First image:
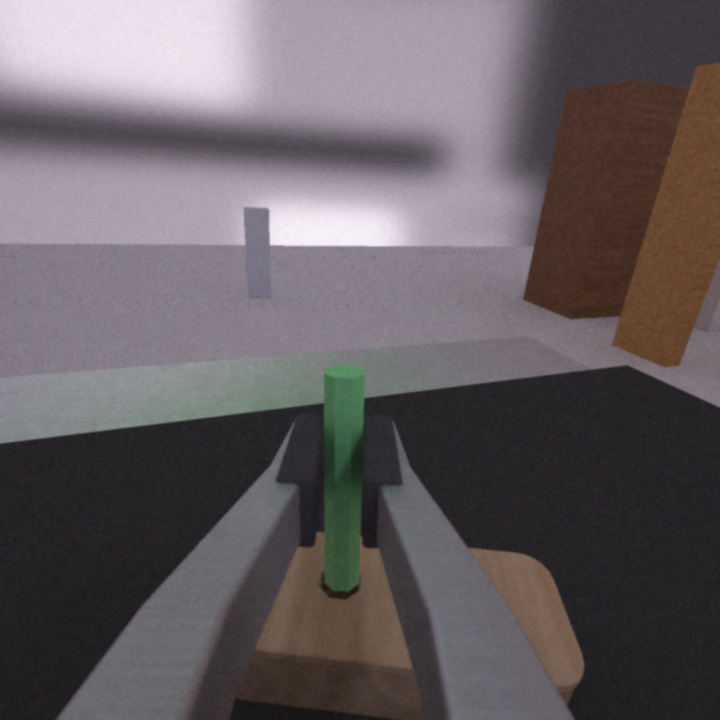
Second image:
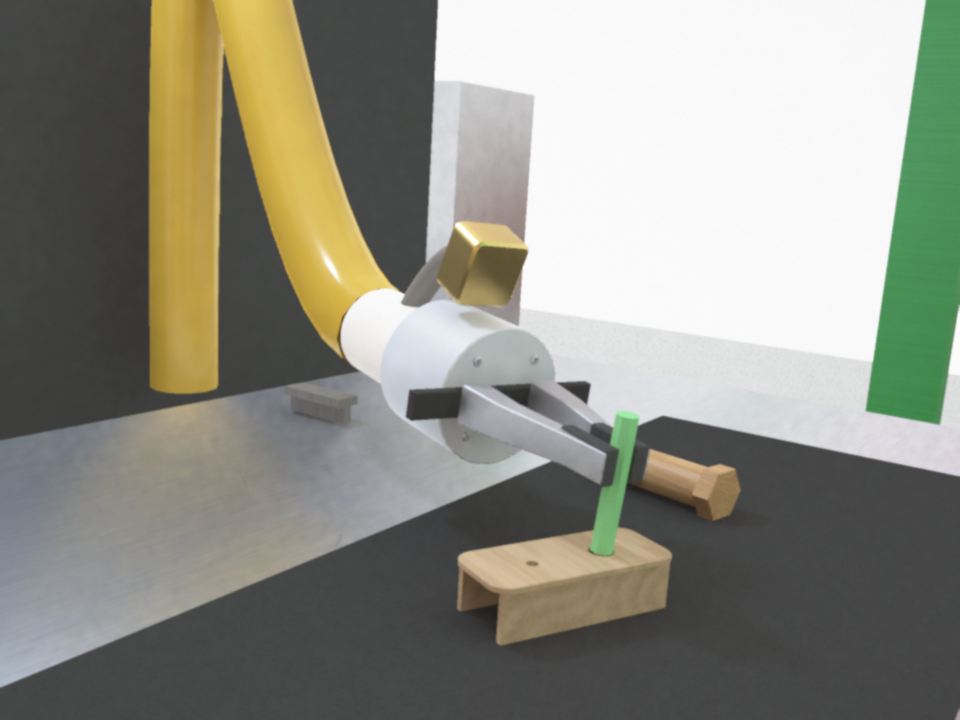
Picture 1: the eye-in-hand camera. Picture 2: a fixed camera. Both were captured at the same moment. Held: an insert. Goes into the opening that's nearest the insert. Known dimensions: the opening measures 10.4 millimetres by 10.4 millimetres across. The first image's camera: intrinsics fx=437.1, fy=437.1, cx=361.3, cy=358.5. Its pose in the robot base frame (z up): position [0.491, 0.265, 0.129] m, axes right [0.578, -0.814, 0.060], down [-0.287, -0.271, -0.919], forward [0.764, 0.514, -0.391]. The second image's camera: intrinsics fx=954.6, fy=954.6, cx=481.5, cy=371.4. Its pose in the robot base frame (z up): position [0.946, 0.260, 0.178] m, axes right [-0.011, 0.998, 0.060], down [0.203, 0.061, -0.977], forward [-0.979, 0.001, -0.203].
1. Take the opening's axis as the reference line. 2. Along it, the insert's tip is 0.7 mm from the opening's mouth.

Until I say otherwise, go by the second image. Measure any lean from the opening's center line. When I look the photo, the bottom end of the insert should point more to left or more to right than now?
right
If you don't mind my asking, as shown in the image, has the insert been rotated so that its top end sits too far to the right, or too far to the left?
Its top end sits 5° too far to the right.
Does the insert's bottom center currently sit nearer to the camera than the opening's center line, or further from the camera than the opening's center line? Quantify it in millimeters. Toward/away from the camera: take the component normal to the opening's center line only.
Nearer, 1 mm
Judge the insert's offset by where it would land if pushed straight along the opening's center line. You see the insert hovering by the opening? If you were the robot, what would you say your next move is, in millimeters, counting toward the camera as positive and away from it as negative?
-1 mm
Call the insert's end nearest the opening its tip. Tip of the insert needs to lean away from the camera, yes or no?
No
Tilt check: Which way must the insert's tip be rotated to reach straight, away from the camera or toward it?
The tip must be rotated 3° toward the camera.
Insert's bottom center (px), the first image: (342, 577)
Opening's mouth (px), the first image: (340, 580)
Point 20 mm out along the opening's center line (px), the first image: (343, 525)
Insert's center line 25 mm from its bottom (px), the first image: (343, 500)
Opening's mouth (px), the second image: (601, 551)
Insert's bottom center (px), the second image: (601, 550)
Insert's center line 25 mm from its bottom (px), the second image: (611, 495)
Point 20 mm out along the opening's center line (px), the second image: (605, 506)
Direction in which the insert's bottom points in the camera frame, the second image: [-0.14, 0.95, 0.26]
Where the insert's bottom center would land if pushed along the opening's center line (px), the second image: (601, 551)
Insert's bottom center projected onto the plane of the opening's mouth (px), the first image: (341, 579)
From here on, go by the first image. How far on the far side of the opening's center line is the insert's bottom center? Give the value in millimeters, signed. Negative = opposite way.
1
